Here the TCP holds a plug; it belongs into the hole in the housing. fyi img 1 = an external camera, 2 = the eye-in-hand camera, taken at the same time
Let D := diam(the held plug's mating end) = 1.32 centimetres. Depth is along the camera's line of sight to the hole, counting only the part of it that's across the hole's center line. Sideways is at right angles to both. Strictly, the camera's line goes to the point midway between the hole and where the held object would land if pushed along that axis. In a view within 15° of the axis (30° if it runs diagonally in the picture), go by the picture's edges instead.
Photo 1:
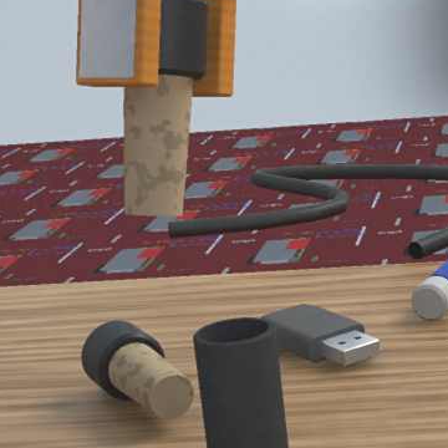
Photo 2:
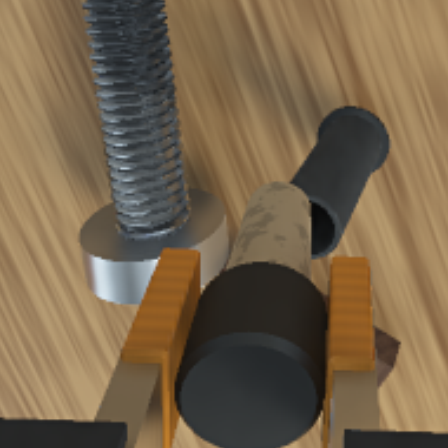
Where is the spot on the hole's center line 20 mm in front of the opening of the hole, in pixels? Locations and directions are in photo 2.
(272, 283)

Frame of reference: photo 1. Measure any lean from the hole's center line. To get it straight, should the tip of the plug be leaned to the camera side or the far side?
Lean it 11° to the far side.

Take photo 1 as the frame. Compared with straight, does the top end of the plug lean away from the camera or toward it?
away

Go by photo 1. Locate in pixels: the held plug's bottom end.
(153, 214)

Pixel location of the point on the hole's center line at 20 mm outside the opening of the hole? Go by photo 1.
(222, 231)

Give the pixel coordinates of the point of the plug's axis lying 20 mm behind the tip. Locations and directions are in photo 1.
(157, 114)

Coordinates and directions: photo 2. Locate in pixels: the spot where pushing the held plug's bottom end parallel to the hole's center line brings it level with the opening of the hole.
(314, 155)

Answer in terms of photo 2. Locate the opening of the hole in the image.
(304, 227)

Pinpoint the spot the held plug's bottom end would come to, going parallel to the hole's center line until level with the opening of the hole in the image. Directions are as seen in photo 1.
(167, 320)

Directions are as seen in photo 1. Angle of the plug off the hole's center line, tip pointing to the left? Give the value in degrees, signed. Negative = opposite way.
9

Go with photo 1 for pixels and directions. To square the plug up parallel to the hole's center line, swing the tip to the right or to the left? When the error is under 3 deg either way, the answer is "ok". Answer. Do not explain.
right

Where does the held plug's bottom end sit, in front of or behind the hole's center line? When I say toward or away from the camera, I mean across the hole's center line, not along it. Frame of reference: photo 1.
behind

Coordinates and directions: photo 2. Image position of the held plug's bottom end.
(278, 209)

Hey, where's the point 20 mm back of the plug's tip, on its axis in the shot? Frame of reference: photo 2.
(267, 280)

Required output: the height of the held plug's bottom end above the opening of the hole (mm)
22.2

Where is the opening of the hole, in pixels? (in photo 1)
(234, 330)

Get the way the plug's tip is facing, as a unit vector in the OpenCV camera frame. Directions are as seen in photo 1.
[-0.04, 1.00, 0.00]
